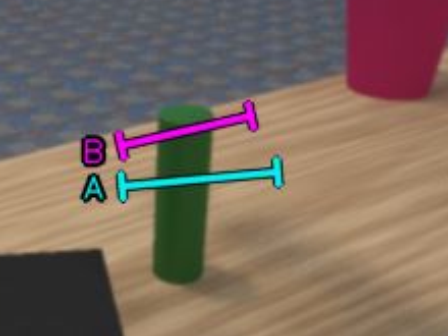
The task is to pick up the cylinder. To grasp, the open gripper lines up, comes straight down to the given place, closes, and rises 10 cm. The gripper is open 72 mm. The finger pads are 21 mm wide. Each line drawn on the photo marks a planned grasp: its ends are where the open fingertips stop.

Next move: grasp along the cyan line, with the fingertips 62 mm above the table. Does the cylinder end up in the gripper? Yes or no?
No
